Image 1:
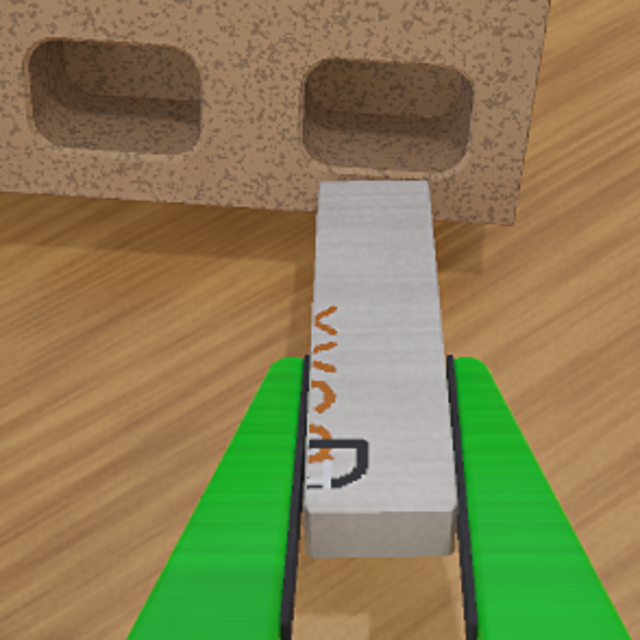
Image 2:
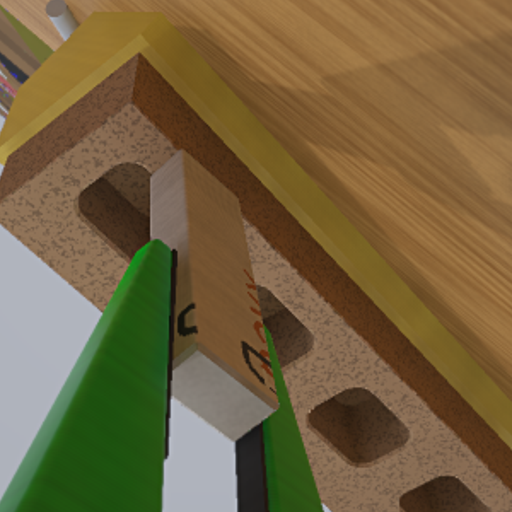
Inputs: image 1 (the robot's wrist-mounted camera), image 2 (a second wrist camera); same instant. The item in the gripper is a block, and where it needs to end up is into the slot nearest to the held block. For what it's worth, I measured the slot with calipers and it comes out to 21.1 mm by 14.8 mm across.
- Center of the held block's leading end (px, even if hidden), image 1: [373, 203]
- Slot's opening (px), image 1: [387, 120]
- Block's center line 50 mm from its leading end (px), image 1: [380, 514]
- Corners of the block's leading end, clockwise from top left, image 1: [323, 182], [423, 181], [422, 222], [325, 223]
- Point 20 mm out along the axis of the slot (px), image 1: [388, 201]
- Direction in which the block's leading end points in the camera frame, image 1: [-0.02, -0.60, 0.80]
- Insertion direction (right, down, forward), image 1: [0.00, -0.52, 0.85]
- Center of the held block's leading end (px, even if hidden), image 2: [194, 187]
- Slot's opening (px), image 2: [140, 219]
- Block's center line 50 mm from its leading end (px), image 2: [214, 384]
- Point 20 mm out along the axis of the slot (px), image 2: [132, 292]
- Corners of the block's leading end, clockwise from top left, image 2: [154, 176], [181, 150], [234, 198], [207, 222]
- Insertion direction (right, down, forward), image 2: [0.00, -0.51, 0.86]
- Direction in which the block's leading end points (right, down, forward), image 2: [-0.06, -0.45, 0.89]
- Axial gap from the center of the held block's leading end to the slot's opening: 0.6 mm
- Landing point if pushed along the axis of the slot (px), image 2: [194, 185]
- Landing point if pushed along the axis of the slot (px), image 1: [373, 200]
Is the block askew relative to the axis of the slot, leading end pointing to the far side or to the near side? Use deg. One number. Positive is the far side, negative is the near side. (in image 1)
-5
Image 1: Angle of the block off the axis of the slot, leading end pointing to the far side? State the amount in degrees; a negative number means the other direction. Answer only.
-5
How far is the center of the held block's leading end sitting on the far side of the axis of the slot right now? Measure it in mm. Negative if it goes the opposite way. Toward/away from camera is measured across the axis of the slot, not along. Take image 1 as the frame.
11.7
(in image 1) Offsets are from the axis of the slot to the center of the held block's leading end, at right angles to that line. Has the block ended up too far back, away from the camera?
Yes
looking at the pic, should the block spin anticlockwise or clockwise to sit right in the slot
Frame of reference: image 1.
clockwise
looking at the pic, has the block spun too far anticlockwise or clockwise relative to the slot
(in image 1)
anticlockwise
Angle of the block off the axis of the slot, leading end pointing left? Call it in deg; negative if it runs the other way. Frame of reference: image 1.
1
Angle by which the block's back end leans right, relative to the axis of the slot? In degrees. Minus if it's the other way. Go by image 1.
1
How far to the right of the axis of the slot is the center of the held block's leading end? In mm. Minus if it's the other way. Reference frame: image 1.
-1.7
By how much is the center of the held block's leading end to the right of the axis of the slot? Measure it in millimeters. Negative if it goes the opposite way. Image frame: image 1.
-1.7
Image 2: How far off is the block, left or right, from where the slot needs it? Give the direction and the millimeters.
9.0 mm right
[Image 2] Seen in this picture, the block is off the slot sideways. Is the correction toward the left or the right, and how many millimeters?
Toward the left, 9.0 mm
